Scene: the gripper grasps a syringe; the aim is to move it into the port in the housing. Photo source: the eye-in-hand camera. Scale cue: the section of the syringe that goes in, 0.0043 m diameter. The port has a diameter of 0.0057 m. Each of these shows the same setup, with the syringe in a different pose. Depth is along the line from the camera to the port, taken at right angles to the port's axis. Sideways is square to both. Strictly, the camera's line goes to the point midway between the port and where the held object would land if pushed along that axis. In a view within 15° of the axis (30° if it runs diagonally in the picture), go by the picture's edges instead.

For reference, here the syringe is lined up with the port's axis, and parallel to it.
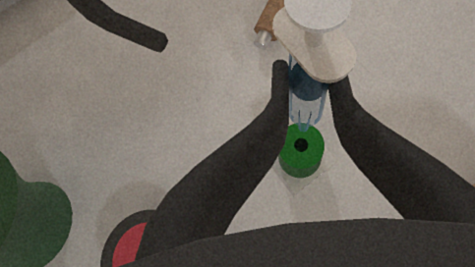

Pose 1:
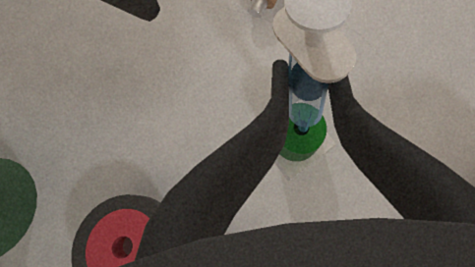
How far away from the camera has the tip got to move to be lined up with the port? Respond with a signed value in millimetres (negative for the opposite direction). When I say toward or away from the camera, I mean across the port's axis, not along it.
0.1
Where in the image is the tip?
(303, 127)
